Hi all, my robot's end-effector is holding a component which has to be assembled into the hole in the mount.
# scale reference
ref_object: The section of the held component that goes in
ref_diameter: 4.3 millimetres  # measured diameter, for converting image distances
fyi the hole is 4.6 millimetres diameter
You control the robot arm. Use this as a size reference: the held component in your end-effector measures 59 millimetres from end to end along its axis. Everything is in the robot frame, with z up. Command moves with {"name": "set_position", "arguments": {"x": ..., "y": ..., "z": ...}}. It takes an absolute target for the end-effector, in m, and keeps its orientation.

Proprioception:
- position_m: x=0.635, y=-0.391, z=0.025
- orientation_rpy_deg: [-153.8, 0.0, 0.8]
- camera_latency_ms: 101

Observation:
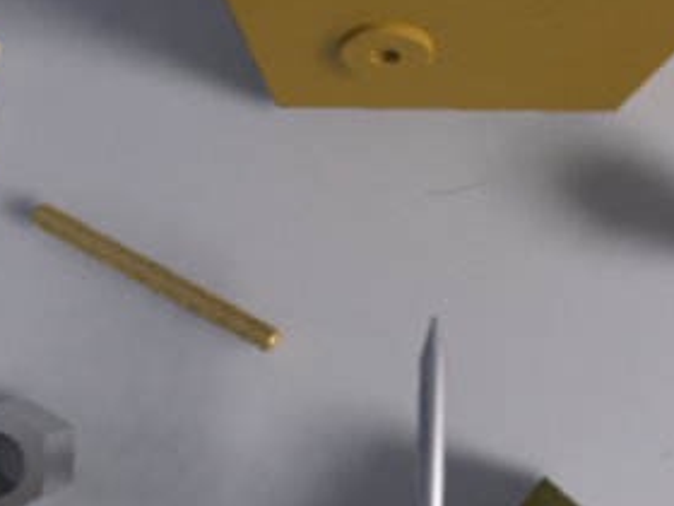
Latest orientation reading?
[-153.8, 0.0, 0.8]
